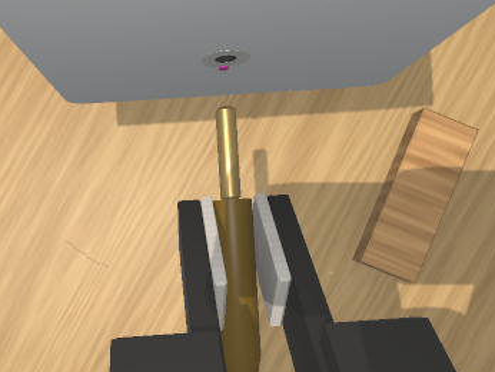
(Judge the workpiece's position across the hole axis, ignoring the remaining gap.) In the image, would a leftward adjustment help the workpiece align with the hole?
No

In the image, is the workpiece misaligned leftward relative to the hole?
Yes

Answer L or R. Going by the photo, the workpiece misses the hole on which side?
L
